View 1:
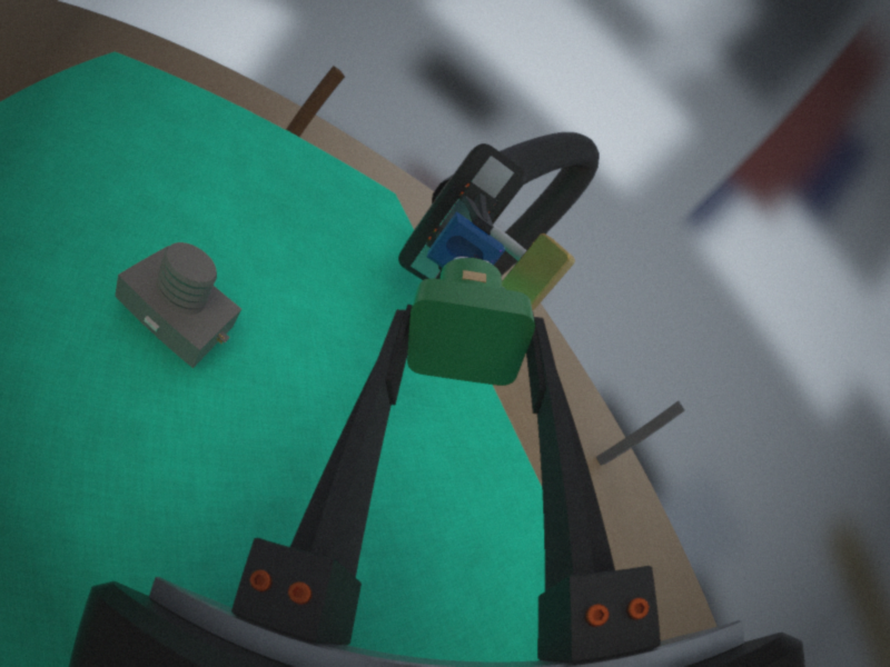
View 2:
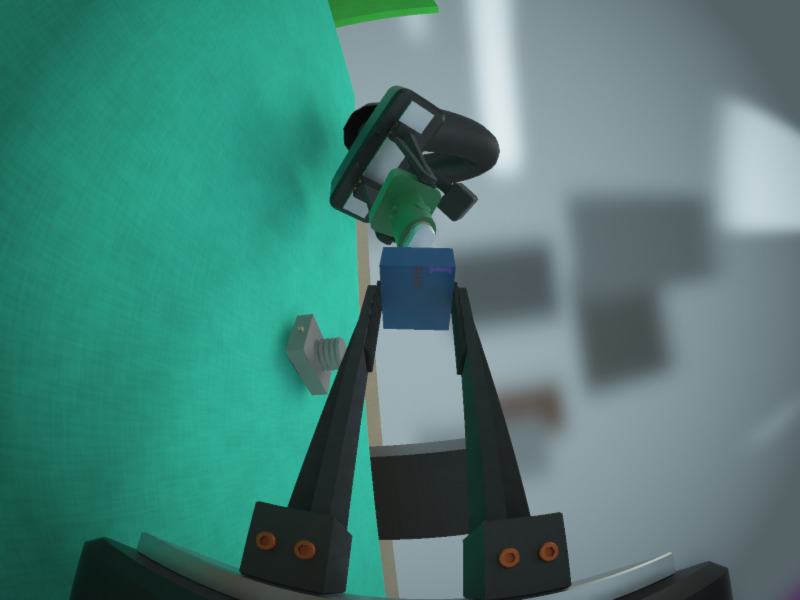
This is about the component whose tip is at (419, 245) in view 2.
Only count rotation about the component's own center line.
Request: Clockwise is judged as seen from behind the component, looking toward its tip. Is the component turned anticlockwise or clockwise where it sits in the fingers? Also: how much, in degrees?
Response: 7 degrees clockwise

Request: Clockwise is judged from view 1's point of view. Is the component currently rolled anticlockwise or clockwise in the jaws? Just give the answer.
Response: Clockwise

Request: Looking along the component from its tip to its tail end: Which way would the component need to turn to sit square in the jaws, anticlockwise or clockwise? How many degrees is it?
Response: 7 degrees clockwise
